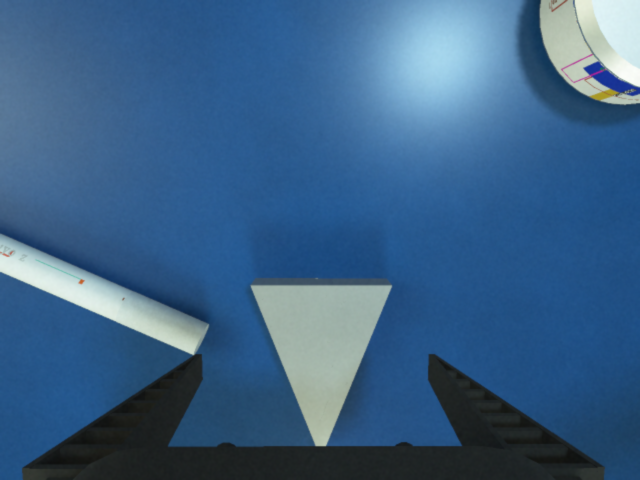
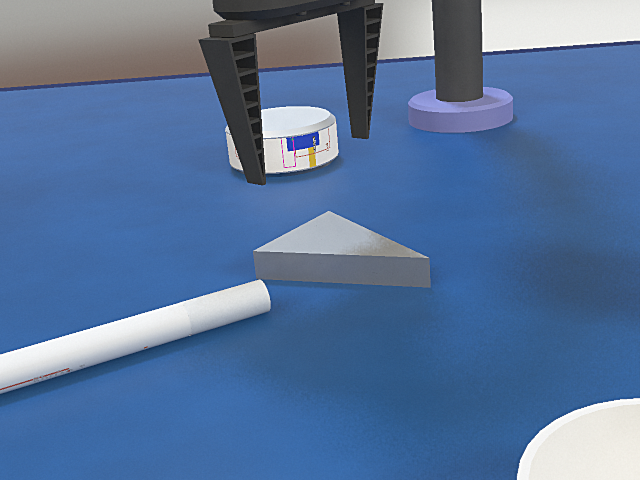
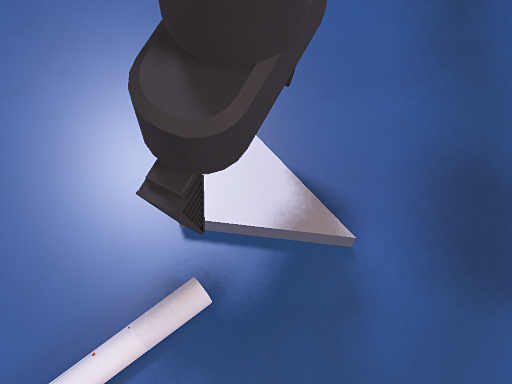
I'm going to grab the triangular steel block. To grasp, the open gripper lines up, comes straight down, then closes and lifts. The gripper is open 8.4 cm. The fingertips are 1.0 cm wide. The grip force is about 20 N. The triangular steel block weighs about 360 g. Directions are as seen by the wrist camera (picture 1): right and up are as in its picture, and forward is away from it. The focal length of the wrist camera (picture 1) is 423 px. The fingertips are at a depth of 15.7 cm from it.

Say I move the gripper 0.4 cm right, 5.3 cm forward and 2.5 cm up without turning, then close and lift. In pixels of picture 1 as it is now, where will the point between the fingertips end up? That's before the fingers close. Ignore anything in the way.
[325, 285]

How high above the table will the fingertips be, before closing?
0.4 cm

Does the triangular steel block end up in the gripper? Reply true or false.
true
